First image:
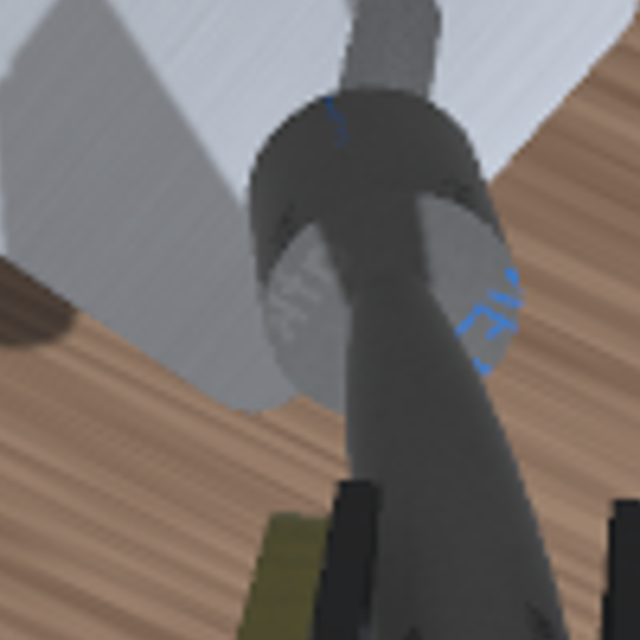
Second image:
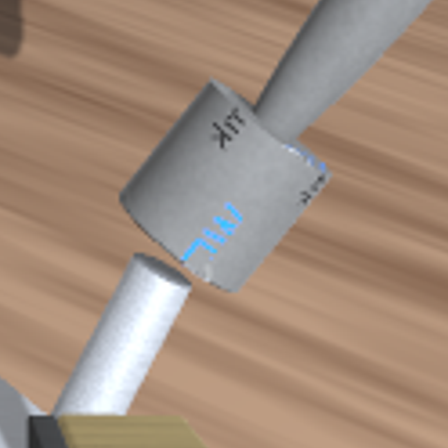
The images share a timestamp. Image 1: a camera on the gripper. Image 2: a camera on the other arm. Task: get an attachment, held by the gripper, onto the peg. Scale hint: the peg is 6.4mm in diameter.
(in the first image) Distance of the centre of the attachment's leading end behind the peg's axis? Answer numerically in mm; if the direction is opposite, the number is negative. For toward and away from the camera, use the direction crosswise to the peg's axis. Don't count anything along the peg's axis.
-0.1

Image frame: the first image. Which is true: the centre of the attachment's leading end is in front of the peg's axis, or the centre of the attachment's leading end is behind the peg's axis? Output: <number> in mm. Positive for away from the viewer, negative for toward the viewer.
-0.1

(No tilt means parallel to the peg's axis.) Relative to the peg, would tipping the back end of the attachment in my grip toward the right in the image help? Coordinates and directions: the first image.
No

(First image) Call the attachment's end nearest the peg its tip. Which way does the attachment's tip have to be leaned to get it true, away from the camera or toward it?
Toward

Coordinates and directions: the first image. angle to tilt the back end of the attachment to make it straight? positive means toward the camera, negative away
-2°
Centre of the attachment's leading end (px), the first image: (365, 192)
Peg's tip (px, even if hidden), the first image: (369, 172)
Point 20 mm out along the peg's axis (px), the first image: (338, 332)
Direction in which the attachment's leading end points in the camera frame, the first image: [-0.14, -0.40, 0.91]
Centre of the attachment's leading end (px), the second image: (176, 243)
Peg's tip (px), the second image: (162, 270)
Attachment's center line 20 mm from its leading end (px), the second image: (304, 84)
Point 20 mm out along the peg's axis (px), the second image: (256, 91)
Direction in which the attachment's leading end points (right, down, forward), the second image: [-0.60, 0.79, 0.11]
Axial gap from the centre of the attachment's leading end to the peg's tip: 3.0 mm
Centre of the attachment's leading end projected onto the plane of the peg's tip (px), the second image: (162, 269)
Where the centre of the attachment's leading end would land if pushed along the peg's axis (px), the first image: (369, 171)
